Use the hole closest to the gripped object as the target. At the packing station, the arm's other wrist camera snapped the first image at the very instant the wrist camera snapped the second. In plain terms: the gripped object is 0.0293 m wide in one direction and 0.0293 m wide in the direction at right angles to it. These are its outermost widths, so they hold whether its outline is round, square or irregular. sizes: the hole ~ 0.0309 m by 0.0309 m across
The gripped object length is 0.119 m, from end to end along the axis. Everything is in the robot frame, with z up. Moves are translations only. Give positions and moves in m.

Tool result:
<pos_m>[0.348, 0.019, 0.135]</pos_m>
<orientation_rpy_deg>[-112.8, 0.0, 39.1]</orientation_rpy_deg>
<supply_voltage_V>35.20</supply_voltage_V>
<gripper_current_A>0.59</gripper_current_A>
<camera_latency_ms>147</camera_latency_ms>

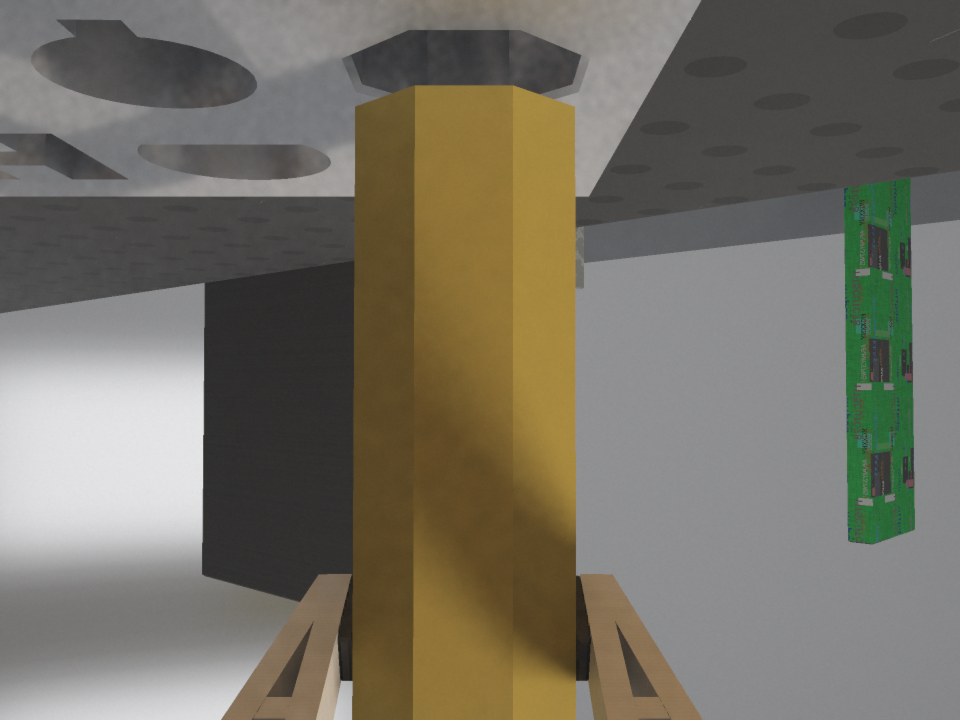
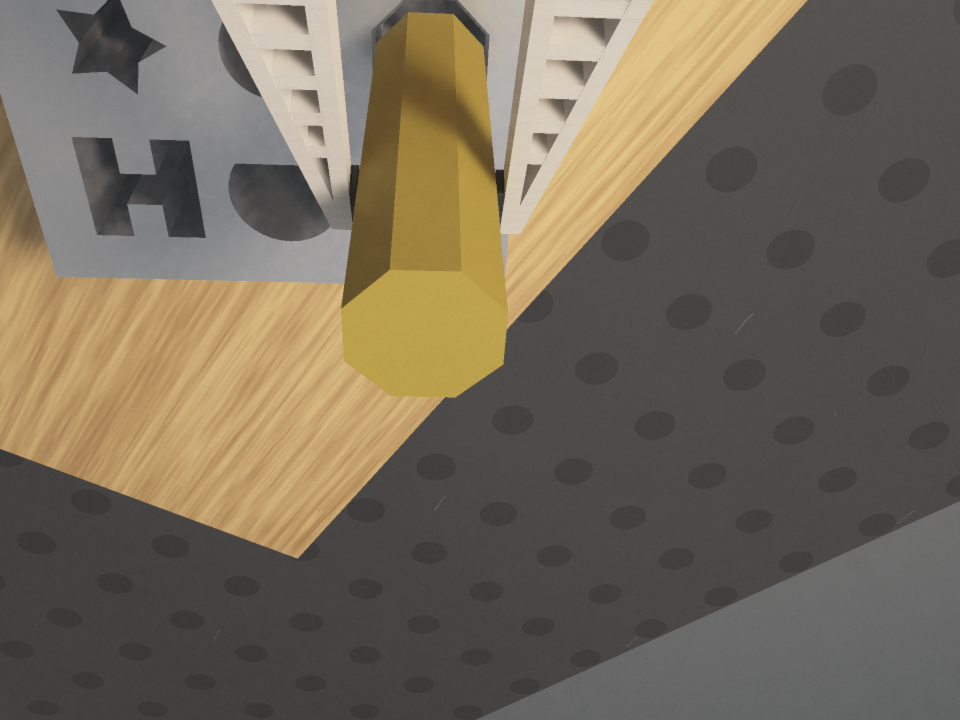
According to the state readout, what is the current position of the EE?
[0.348, 0.019, 0.135]
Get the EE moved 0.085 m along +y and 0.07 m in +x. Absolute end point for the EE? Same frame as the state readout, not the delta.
[0.418, 0.104, 0.135]
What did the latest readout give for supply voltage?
35.20 V
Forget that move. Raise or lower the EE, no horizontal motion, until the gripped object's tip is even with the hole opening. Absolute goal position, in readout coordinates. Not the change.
[0.348, 0.019, 0.129]
